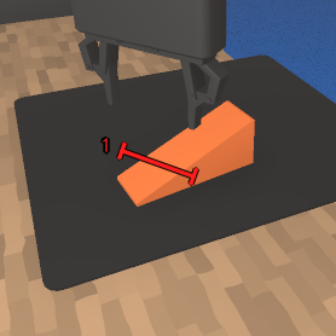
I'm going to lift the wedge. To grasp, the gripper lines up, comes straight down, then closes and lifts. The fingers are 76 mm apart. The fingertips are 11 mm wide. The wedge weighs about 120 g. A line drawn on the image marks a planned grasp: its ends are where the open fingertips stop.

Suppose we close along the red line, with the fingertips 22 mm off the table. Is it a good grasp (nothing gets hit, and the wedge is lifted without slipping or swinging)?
No.
